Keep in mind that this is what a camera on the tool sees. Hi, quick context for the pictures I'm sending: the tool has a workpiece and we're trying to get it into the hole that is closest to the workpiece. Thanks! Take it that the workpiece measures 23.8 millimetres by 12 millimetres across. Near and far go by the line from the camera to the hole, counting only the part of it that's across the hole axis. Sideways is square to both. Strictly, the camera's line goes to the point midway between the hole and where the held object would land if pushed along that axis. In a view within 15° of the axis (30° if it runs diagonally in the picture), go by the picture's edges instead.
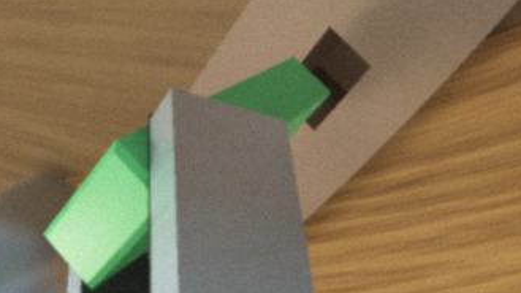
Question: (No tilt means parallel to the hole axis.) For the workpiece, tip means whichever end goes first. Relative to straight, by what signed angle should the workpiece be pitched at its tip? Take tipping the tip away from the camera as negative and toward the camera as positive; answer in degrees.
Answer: +12.4°
